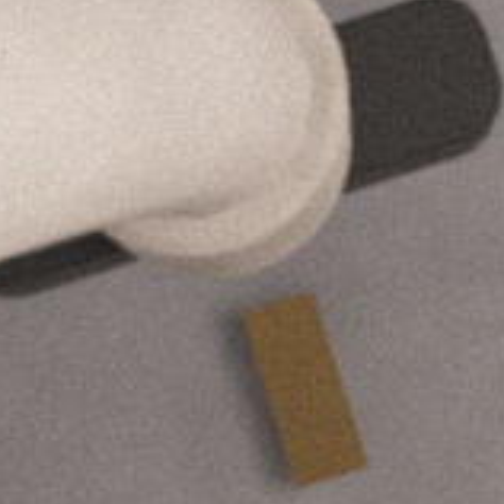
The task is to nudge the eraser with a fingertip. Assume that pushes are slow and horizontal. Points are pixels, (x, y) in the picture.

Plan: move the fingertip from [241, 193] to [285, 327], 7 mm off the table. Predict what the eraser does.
It slides along with almost no turn.
